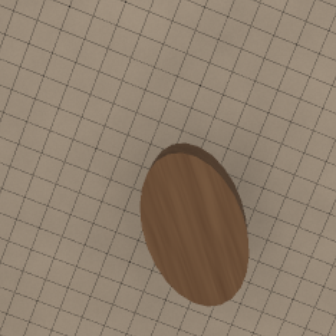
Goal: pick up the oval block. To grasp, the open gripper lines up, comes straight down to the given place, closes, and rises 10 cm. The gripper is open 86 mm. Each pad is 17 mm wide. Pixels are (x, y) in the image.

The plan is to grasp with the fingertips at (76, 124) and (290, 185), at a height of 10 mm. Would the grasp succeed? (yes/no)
no
